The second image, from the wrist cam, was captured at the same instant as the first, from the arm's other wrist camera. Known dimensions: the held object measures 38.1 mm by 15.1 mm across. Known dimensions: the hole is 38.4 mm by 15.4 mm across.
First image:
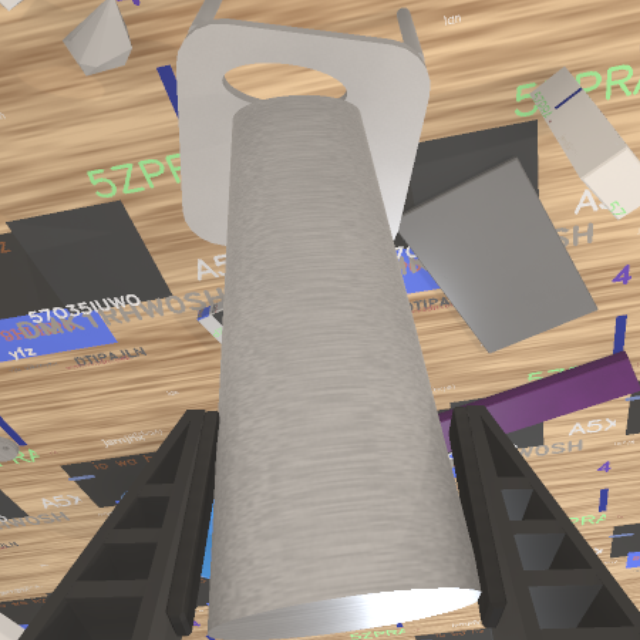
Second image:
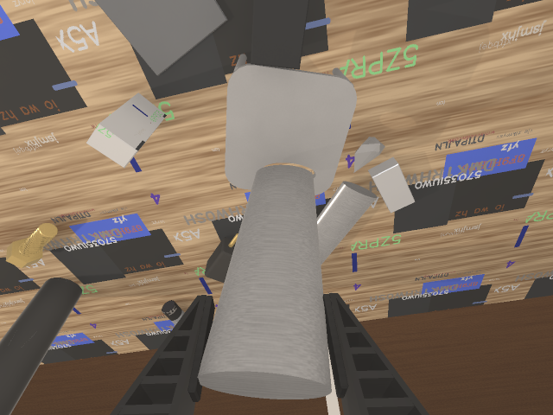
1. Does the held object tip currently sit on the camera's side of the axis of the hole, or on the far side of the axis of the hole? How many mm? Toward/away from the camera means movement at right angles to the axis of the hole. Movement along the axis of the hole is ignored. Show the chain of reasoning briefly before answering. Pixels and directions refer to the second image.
The second image: tip at [284, 175], hole at [289, 172]
The first image: tip at [297, 117], hole at [285, 87]
Let g be the gap along the axis, d the offset away from the second image's camera, and s the offset to the right in the second image
s ≈ -3.3 mm
In the second image it looks 1.2 mm out along the axis: 0.51 g + 0.86 d + 0.01 s = 1.2
In the first image it looks 8.0 mm out along the axis: 0.42 g - 0.86 d + 0.29 s = 8.0
Solving: g = 11.0 mm, d = -5.1 mm
=> 5.1 mm to the camera's side

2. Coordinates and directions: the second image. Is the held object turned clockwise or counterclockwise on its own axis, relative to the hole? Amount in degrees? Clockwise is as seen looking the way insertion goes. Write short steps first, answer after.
Across its tip, its midline runs from [256, 174] to [312, 176]
Matched to the hole, that would run from [256, 171] to [311, 179]
So it's rolled about 7° counterclockwise
=> 7 degrees counterclockwise

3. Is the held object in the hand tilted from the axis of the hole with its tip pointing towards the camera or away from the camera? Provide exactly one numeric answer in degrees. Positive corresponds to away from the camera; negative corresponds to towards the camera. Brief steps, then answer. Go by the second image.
Tip at [284, 175]
50 mm back along its center line: [279, 219]
If it were straight, that would be at [289, 224]
The difference has a component of 5.9 px towards the camera
At about 1.47 px/mm, that's 5.9 / 1.47 = 4.0 mm
Its rear end leans asin(4.0 / 50) = 5° that way, so its tip points away from the camera
=> 5

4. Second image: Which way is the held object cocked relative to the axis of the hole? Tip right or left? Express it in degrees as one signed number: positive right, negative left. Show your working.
Tip at [284, 175]
50 mm back along its center line: [279, 219]
If it were straight, that would be at [289, 224]
The difference has a component of 8.5 px left
At about 1.93 px/mm, that's 8.5 / 1.93 = 4.4 mm
Its rear end leans asin(4.4 / 50) = 5° that way, so its tip points right
=> 5

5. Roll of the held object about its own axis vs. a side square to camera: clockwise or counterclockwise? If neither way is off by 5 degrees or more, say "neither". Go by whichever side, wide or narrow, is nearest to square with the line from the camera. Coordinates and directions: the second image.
neither
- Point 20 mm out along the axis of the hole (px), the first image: [280, 118]
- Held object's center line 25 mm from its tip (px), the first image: [302, 166]
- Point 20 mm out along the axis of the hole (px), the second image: [291, 188]
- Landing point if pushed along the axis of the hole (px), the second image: [283, 167]
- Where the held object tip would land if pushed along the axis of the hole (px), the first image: [299, 101]

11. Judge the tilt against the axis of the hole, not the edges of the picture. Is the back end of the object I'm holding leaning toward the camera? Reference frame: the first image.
No.
